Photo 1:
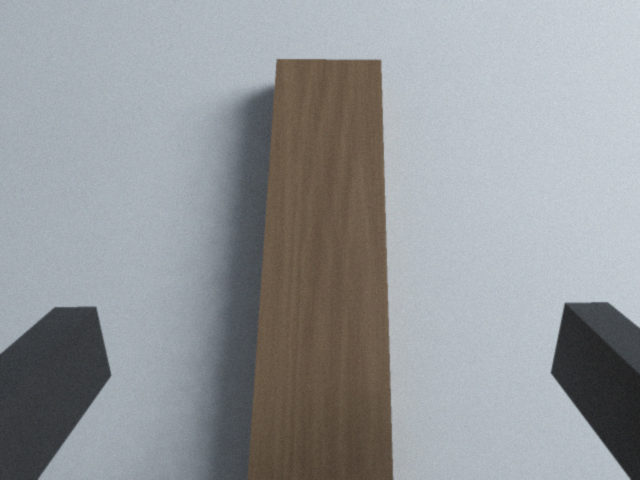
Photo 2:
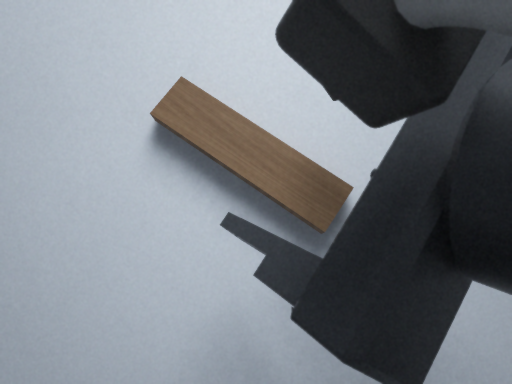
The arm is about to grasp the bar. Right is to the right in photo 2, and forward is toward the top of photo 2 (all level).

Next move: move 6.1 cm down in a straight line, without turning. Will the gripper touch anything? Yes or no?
Yes
